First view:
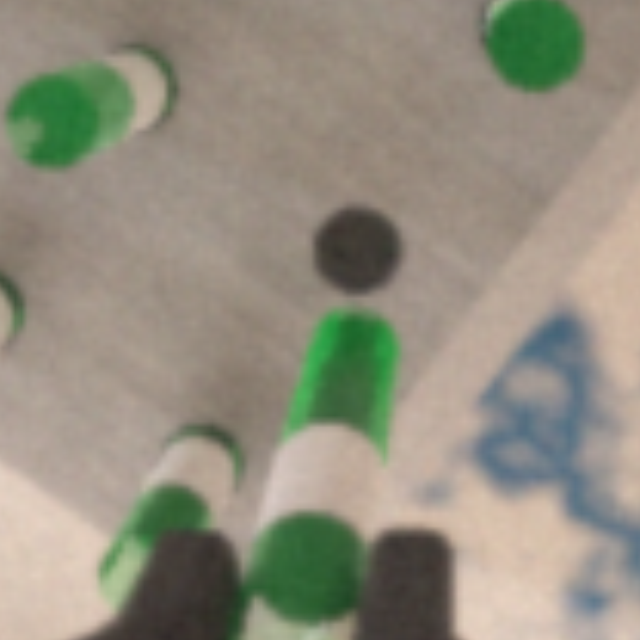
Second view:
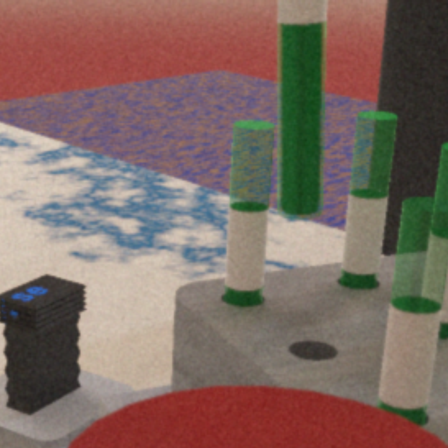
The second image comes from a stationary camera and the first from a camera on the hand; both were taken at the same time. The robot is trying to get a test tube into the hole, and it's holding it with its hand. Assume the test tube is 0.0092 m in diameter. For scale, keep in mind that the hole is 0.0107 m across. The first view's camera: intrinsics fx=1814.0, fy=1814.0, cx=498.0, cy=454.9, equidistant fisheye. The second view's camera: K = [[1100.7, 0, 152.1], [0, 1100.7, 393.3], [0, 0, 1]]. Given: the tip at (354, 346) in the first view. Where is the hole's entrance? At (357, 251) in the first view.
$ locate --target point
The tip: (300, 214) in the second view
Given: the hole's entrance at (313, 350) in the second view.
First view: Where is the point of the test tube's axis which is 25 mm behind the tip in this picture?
(339, 425)
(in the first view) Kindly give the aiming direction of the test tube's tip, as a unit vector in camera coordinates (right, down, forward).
[-0.02, -0.34, 0.94]
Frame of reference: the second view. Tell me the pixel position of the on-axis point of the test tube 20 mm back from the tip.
(301, 116)
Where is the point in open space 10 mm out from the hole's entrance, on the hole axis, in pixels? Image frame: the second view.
(317, 307)
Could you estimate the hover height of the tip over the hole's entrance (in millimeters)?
30.1
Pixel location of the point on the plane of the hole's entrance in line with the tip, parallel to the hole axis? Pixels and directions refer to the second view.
(288, 347)
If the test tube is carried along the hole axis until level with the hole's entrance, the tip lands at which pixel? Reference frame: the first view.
(371, 292)
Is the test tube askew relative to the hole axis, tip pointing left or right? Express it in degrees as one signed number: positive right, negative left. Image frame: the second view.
+4
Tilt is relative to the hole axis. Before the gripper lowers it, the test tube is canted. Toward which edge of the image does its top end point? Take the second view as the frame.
Left
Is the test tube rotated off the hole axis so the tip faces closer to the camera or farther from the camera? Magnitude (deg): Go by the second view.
1° closer
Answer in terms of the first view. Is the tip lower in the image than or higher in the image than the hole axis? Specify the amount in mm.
5.1 mm lower
